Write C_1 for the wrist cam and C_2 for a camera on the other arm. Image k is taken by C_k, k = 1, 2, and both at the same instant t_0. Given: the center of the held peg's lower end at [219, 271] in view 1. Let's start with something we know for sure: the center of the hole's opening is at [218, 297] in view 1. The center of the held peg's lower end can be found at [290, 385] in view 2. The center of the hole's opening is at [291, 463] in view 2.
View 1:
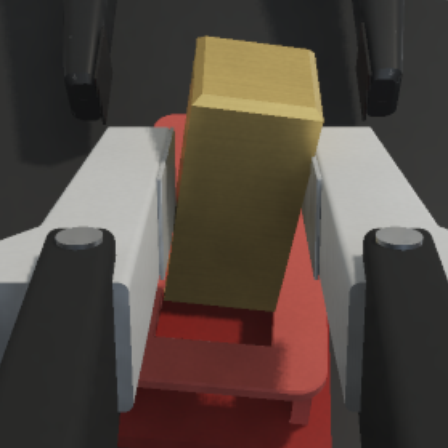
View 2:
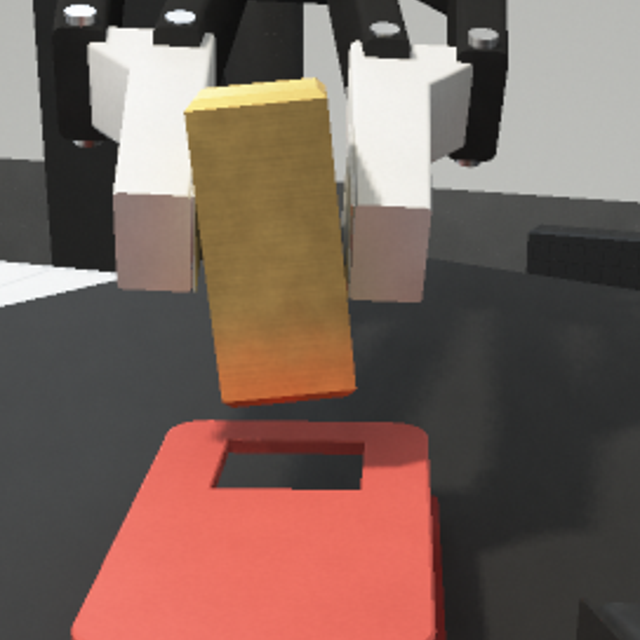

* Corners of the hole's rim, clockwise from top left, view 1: [169, 253], [275, 263], [271, 345], [154, 335]
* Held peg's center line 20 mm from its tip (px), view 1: [237, 178]
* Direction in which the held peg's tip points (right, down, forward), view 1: [-0.15, 0.80, 0.58]
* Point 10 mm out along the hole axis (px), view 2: [290, 392]
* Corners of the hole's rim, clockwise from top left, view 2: [228, 439], [364, 441], [360, 489], [210, 487]
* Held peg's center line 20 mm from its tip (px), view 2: [274, 240]
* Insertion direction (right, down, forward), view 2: [0.00, 0.94, 0.35]
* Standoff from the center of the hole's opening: 9.9 mm
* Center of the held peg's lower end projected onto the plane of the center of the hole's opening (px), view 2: [291, 454]
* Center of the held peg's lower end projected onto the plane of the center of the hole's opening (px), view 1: [217, 312]

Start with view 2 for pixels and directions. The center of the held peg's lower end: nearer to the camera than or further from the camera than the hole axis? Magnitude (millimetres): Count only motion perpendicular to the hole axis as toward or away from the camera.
3.6 mm further

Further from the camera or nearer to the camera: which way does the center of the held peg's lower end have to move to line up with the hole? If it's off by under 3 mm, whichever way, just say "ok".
Nearer

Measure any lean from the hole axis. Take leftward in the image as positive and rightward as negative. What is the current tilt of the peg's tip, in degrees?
-5°

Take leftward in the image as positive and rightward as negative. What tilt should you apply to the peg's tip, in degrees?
5°

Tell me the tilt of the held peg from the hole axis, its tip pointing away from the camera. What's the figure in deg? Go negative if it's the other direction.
0

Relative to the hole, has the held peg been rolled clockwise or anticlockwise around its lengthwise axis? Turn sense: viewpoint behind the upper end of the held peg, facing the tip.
Anticlockwise

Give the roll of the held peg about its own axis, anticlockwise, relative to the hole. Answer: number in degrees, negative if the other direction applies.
4

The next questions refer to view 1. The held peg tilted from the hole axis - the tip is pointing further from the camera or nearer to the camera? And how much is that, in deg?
0 degrees
